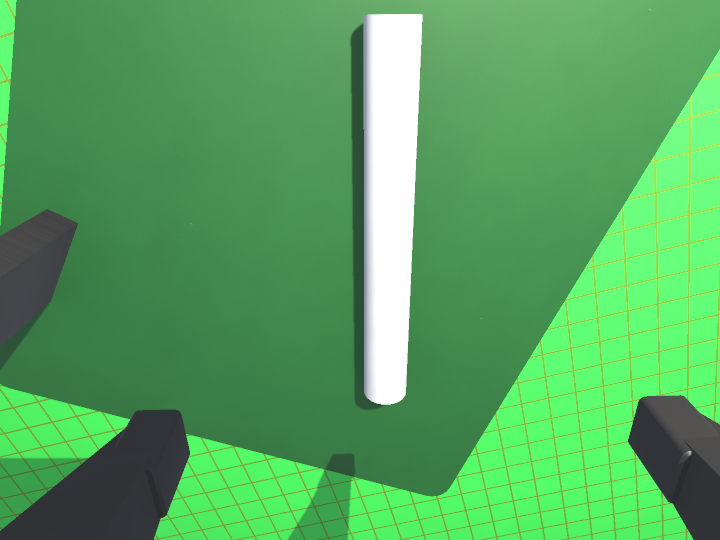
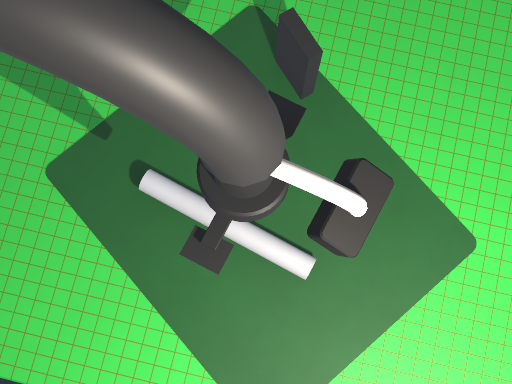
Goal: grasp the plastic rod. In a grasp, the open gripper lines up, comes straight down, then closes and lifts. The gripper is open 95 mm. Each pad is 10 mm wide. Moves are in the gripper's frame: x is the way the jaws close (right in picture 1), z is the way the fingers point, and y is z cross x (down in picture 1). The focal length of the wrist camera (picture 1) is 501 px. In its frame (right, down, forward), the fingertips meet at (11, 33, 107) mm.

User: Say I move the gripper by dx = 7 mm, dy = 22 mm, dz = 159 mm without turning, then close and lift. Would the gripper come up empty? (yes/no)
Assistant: yes

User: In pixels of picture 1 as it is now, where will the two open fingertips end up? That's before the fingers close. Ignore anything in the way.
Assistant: (298, 243) and (481, 238)

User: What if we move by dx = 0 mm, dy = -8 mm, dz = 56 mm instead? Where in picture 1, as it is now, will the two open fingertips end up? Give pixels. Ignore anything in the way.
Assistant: (236, 281) and (545, 272)

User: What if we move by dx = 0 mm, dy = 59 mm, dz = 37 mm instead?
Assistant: (249, 489) and (536, 481)

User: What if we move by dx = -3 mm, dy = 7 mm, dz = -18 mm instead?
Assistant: (145, 533) and (654, 519)

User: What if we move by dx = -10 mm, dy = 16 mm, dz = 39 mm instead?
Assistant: (201, 381) and (520, 372)
